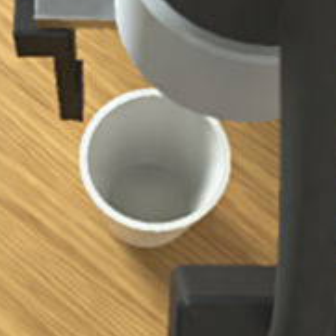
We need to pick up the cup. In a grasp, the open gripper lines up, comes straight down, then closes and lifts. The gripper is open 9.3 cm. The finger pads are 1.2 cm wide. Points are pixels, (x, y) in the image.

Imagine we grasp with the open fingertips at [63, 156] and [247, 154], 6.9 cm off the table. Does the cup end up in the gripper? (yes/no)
yes
